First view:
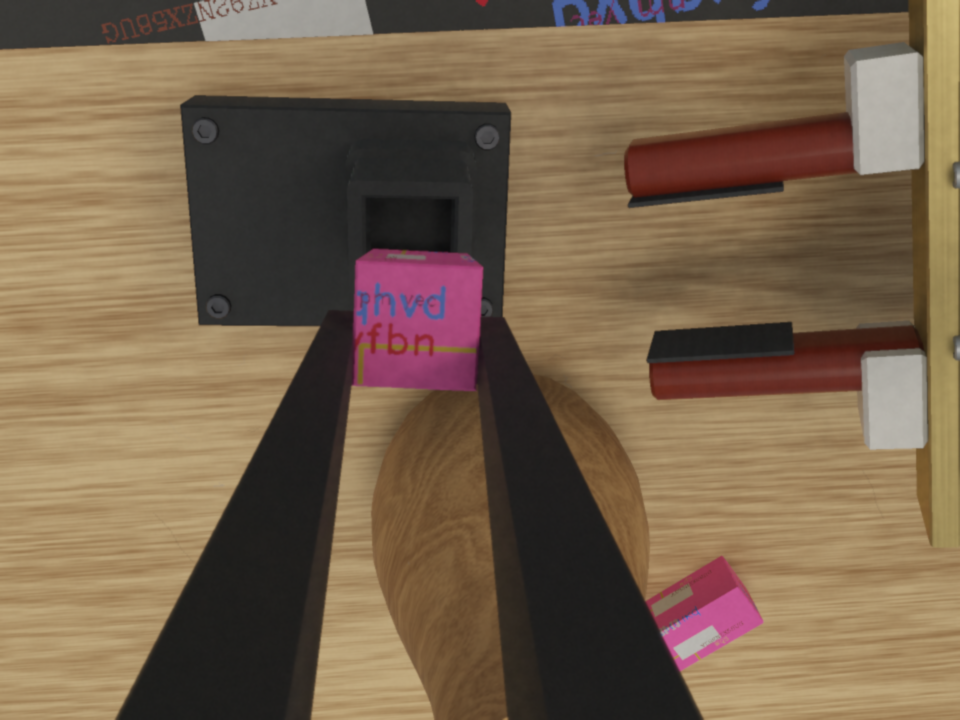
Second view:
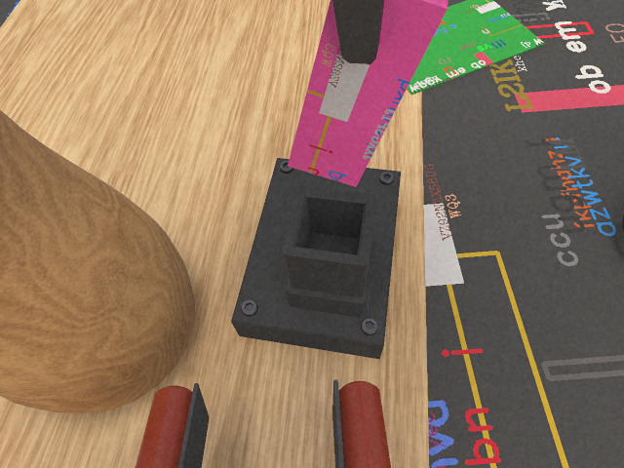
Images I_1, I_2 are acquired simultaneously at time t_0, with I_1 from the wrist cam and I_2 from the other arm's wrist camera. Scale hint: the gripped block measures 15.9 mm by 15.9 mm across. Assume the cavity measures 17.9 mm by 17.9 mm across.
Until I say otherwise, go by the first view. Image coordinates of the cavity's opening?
(410, 242)
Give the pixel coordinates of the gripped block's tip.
(418, 297)
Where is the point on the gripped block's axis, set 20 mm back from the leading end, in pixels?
(417, 308)
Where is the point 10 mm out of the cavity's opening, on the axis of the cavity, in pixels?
(409, 257)
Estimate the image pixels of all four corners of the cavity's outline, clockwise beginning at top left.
(365, 198), (455, 199), (453, 285), (366, 284)
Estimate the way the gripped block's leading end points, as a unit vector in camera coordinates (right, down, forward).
[-0.06, -0.14, 0.99]
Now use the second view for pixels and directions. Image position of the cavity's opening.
(331, 223)
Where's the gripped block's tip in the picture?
(328, 150)
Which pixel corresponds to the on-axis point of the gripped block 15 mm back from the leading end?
(346, 103)
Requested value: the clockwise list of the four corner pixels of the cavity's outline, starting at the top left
(306, 195), (364, 202), (357, 253), (295, 245)
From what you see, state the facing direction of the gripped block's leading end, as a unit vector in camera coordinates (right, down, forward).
[-0.20, 0.47, 0.86]
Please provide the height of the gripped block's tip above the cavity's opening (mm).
33.8
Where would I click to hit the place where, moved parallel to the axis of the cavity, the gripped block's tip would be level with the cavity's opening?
(329, 228)
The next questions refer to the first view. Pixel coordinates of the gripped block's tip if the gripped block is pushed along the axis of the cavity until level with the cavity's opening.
(418, 243)
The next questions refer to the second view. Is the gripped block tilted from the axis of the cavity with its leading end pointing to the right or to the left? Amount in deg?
14° left
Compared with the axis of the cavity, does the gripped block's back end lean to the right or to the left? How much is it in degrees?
14° right
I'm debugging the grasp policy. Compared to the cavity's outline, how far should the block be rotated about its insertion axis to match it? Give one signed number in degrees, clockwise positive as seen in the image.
-2°
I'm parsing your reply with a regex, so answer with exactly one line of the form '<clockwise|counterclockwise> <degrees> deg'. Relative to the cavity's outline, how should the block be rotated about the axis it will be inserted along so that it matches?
counterclockwise 2 deg
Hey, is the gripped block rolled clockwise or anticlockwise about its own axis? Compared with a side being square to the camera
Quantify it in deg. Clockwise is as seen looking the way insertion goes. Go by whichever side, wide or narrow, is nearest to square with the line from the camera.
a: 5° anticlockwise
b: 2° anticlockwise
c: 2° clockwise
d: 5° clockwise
a
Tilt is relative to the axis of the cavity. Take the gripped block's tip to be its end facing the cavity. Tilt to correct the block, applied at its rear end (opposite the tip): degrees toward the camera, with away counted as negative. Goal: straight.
-2°
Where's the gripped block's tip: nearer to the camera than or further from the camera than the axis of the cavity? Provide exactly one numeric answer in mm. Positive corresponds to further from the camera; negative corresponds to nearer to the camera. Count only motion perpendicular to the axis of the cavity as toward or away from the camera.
-1.7
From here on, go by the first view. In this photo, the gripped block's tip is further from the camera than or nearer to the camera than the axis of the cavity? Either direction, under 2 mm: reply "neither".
neither
